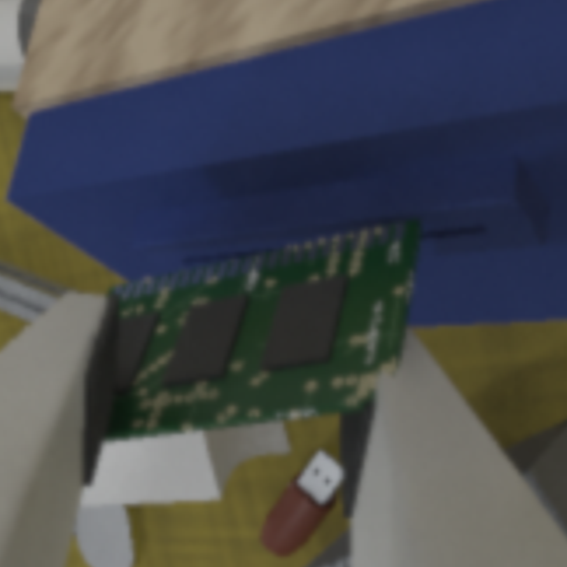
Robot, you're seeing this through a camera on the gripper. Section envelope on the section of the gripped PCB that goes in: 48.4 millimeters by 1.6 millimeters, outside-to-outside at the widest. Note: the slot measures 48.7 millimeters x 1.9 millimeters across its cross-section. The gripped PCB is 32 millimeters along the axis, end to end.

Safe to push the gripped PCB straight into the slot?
No. Swing the gripped PCB's rear end 4° right and 25° to the far side, pivoting on its leading end. Twist it 2° counterclockwise, as seen from its rear end. Shift the gripped PCB 8.7 mm right and 1.3 mm to the far side. Then push it straight in.

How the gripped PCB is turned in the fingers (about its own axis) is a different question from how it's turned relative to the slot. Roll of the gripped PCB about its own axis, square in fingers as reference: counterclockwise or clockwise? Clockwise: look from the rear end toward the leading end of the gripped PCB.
Counterclockwise
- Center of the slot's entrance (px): [318, 246]
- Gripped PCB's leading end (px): [254, 258]
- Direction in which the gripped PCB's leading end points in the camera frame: [0.26, -0.69, 0.67]
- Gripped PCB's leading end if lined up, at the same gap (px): [314, 272]
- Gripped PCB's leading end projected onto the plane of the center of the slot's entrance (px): [258, 233]
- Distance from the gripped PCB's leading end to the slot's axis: 8.8 mm
